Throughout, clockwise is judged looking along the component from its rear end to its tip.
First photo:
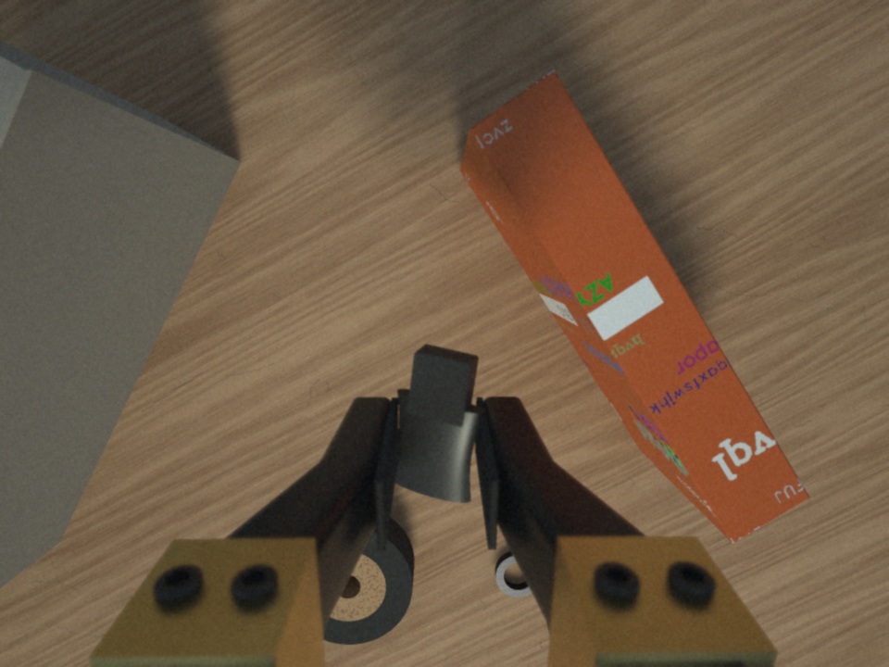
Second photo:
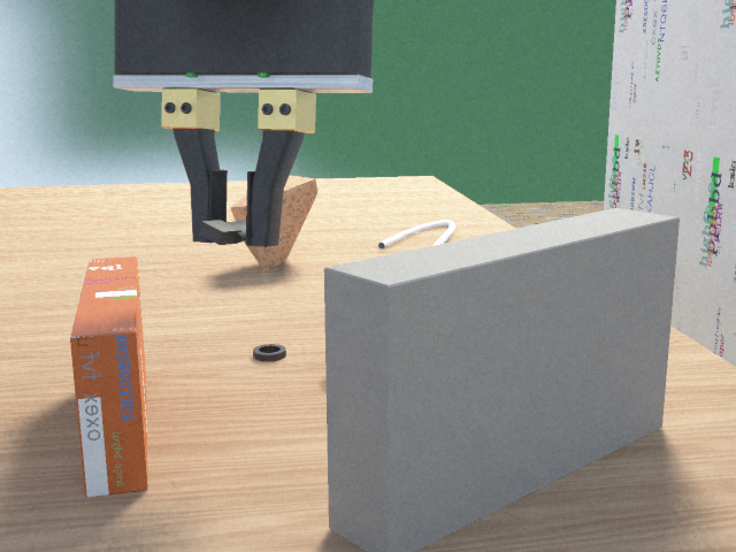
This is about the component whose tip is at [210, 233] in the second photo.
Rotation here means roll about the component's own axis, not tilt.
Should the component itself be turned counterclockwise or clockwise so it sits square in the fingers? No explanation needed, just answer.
Clockwise
